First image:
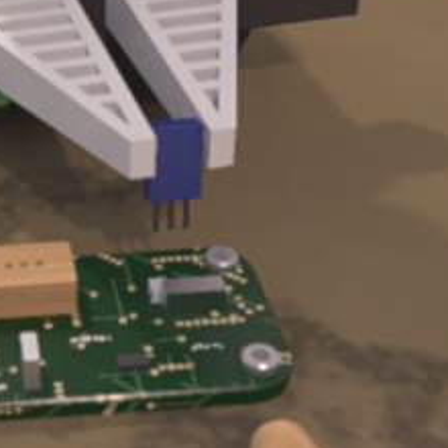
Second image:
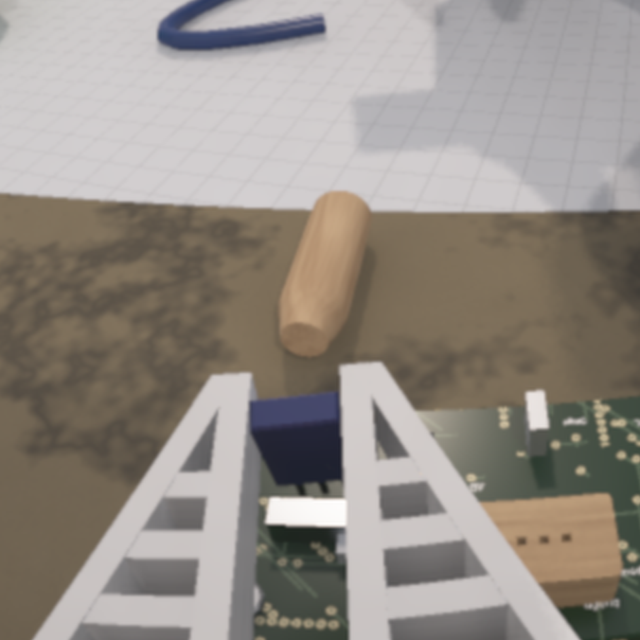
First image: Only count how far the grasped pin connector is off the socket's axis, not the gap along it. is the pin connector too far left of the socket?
no
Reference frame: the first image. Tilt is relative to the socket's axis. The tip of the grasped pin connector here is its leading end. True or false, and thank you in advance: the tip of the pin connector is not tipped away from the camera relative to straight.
True
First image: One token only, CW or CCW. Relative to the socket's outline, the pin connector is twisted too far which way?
CCW
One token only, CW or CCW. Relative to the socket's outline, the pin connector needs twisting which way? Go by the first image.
CW
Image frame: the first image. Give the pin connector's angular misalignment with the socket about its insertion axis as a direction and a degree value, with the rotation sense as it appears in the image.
anticlockwise 7 deg
